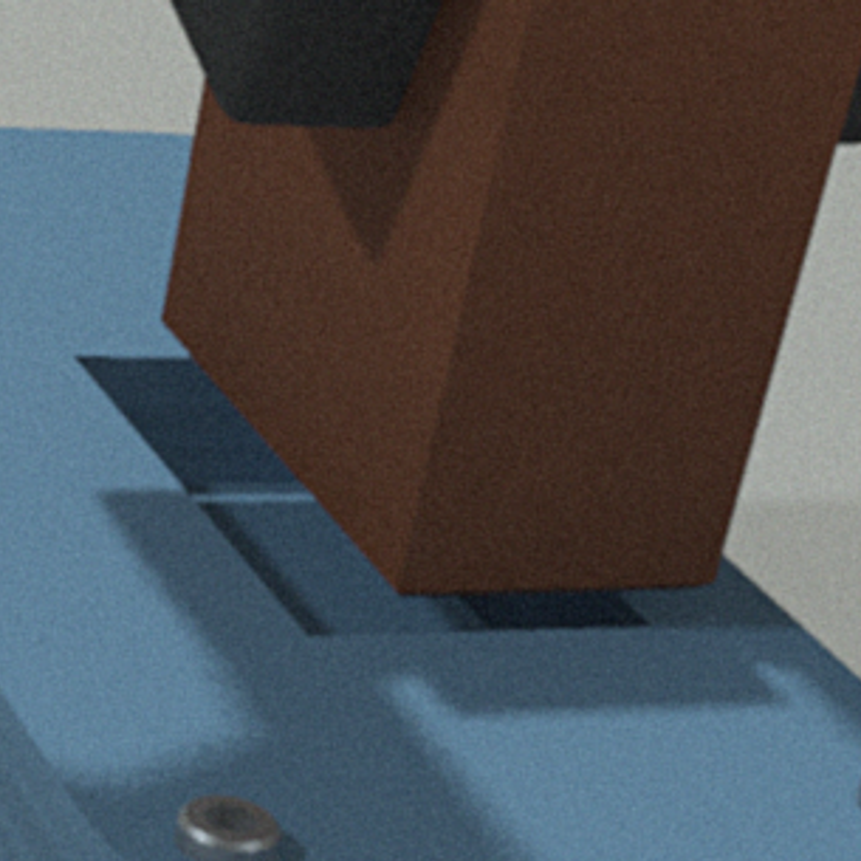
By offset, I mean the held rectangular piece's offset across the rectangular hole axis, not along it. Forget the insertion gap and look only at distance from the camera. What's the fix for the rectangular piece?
Move it toward the camera.
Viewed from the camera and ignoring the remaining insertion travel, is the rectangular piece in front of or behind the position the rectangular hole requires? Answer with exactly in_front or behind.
behind
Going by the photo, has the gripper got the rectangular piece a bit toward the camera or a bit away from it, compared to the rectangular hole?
A bit away from the camera, 2.4 mm.
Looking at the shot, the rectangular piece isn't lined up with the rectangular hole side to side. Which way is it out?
Right
